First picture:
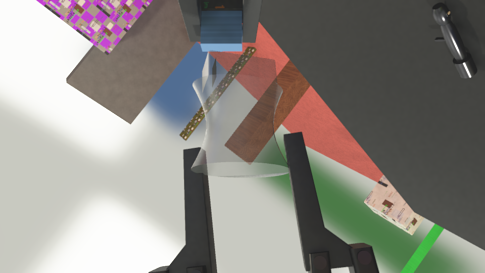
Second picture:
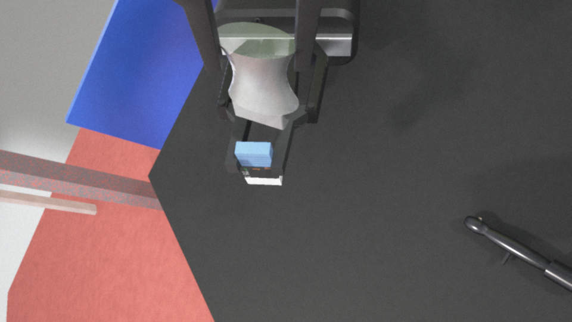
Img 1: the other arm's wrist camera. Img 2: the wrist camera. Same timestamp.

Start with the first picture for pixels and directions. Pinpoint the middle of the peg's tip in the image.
(221, 47)
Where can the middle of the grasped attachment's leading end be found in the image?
(238, 65)
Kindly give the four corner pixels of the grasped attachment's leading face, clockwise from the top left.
(208, 49), (275, 59), (262, 79), (201, 71)
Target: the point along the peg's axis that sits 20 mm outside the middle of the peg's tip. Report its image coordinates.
(220, 84)
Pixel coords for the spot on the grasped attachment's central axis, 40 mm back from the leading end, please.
(241, 148)
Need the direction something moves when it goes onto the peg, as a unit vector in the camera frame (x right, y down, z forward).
[0.01, -0.97, 0.23]
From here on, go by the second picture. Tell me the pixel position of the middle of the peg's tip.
(252, 147)
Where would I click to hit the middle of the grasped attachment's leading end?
(265, 112)
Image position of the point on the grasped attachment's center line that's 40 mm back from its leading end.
(256, 55)
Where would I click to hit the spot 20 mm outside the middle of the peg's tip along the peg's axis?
(245, 130)
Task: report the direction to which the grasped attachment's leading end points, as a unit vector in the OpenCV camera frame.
[0.05, 0.55, 0.83]
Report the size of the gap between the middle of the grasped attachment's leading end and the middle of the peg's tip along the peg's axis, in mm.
17.2 mm
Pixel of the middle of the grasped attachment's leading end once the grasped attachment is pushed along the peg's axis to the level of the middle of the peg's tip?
(270, 127)
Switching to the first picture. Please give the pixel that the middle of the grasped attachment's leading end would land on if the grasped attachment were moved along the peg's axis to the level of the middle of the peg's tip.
(238, 32)
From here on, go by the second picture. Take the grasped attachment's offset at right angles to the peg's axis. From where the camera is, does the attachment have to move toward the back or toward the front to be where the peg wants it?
front
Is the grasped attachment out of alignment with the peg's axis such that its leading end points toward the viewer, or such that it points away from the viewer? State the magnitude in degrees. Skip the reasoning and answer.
Toward, 6°
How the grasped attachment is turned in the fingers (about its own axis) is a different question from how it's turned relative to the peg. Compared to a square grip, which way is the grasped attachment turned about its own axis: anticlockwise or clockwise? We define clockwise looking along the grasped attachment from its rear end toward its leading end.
Clockwise
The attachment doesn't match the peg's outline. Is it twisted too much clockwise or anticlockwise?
clockwise
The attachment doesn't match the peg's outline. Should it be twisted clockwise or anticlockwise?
anticlockwise
